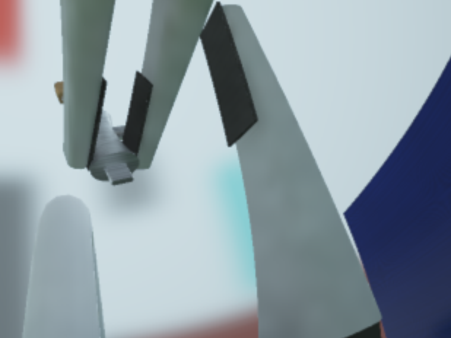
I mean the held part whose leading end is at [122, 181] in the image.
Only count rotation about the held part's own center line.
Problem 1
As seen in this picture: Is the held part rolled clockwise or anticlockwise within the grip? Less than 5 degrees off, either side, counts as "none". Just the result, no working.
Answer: Anticlockwise
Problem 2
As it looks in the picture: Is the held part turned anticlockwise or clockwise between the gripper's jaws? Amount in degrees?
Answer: Anticlockwise, 14 degrees
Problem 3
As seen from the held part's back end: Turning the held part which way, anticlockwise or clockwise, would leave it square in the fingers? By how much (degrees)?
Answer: Anticlockwise, 14 degrees
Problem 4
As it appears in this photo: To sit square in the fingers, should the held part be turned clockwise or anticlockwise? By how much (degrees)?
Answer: Clockwise, 14 degrees
